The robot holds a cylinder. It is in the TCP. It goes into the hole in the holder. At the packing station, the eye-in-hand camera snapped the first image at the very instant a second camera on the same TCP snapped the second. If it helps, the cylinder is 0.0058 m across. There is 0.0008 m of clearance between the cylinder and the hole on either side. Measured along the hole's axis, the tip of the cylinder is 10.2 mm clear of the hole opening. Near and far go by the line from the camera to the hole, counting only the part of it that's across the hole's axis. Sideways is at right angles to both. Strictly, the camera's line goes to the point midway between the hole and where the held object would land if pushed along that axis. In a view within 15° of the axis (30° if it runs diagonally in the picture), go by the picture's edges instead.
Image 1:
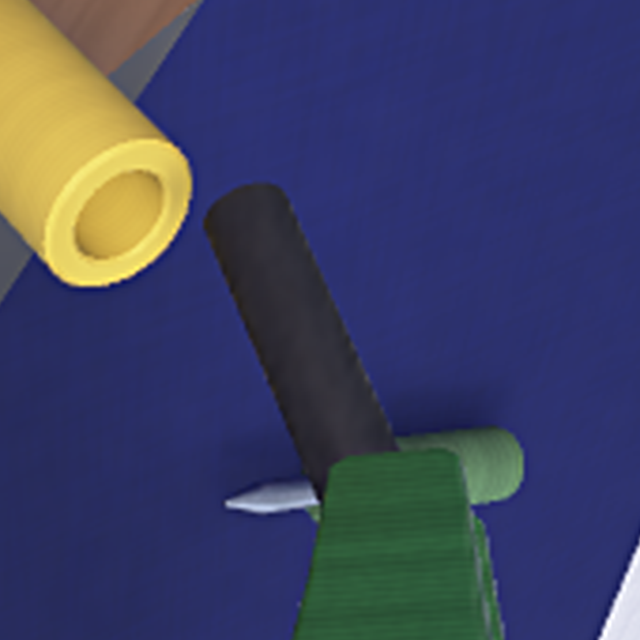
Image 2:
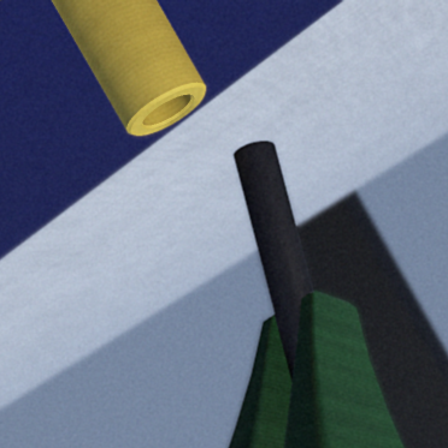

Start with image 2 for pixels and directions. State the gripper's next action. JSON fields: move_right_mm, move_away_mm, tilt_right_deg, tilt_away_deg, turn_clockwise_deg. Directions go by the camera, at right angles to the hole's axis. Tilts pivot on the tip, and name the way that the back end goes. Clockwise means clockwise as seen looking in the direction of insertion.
{"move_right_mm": -7.4, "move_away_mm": -0.1, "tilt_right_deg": 15, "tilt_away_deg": 10, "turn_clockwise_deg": 0}
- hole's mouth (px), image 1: [122, 218]
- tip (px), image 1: [246, 213]
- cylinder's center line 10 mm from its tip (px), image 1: [299, 338]
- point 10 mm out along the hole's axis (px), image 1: [204, 305]
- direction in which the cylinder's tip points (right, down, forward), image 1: [-0.36, -0.86, 0.37]
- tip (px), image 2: [254, 150]
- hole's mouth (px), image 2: [168, 112]
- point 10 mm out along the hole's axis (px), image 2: [205, 177]
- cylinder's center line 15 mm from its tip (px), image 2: [282, 257]
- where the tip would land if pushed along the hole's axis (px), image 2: [215, 83]
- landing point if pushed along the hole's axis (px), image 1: [157, 125]
